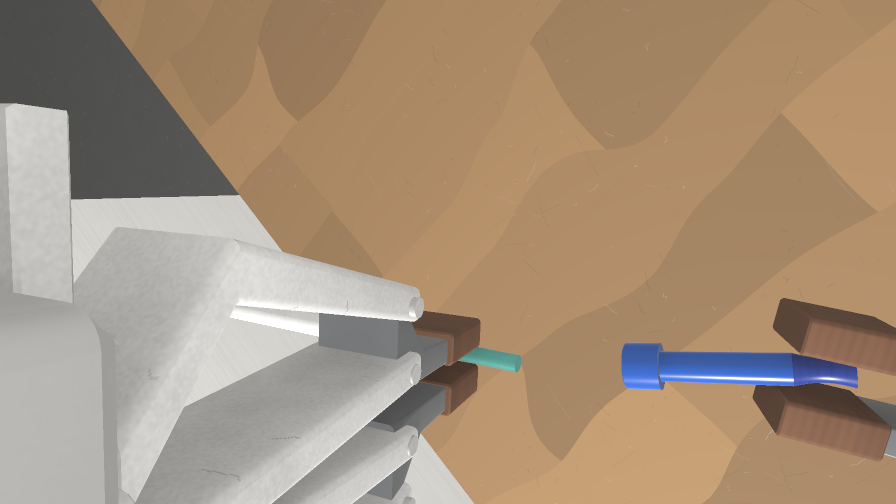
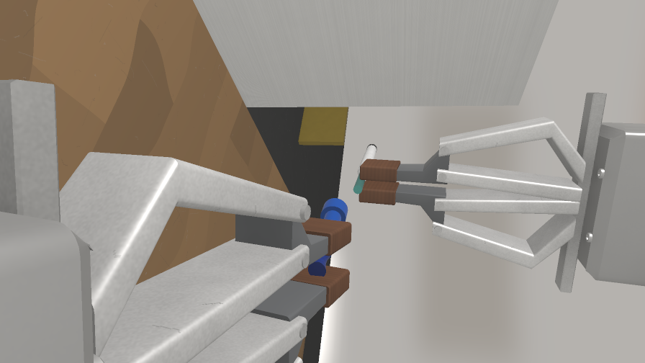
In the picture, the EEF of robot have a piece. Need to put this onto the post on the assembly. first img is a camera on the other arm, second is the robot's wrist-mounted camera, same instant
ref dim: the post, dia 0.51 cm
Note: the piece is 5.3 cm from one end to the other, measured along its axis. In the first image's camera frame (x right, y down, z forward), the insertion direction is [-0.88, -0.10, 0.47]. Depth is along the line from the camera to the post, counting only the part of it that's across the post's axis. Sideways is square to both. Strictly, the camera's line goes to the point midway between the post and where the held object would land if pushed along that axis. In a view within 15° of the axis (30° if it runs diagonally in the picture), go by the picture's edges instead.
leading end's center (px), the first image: (626, 365)
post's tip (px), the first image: (518, 363)
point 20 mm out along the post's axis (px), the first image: (586, 377)
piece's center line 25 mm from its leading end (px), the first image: (725, 367)
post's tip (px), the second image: (357, 189)
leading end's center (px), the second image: (335, 208)
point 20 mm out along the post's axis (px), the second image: (354, 199)
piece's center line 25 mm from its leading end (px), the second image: (327, 234)
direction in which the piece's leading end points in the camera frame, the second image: [0.16, -0.40, 0.90]
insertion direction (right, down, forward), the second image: [0.17, -0.25, 0.96]
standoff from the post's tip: 28.8 mm
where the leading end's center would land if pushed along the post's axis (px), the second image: (342, 193)
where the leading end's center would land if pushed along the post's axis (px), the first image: (529, 347)

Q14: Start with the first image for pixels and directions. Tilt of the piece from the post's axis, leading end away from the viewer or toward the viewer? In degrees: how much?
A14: 3° away

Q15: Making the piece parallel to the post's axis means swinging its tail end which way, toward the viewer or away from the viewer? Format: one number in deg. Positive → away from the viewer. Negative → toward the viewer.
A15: +3

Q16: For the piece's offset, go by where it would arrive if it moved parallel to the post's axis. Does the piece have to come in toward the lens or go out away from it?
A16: in

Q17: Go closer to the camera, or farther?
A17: Closer.

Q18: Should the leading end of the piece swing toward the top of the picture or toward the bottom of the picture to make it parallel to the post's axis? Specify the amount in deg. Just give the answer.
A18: 9° up

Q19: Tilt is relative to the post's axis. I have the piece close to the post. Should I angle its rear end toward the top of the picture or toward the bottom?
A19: Bottom

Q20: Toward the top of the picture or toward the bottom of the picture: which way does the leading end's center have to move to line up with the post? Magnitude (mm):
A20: 5.3 mm down

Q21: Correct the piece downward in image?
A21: Yes

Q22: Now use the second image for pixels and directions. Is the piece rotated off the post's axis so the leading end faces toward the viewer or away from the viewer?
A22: toward
